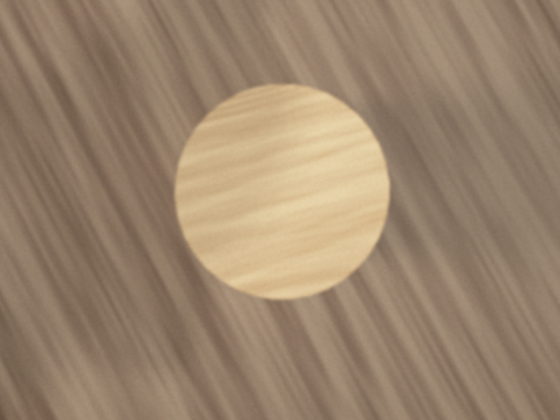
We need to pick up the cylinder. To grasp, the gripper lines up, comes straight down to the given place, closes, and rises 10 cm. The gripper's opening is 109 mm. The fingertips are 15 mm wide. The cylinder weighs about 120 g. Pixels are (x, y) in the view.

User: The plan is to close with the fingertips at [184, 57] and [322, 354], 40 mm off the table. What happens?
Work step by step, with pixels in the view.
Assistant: Way in: clear.
The fingers overlap it by 33 mm from their tips.
Width at the pads: 57 mm
Once gripped, the pads press on it about 15° from head-on.
Weight: about 120 g
Center of mass: [292, 185], 14 mm horizontally from the middle of where it's gripped
The pads can hold that.
Answer: It's held firmly, and lifts cleanly.
